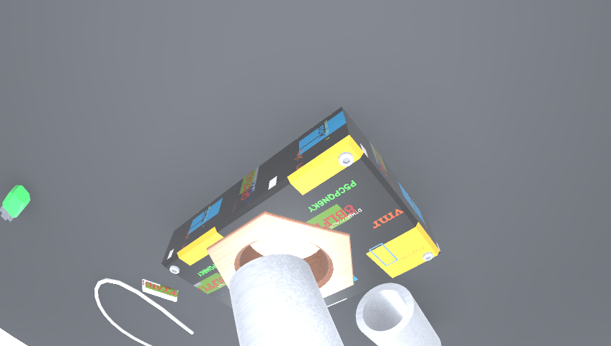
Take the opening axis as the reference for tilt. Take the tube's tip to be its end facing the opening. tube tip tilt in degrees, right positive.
-16
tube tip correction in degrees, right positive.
16
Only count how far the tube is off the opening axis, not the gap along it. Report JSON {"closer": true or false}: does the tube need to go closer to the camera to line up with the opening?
{"closer": true}
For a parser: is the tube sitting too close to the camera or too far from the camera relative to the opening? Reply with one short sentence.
It is too far from the camera.
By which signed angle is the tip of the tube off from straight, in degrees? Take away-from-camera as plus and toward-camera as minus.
+4°
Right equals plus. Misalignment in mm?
-5.1 mm
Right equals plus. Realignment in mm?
5.1 mm
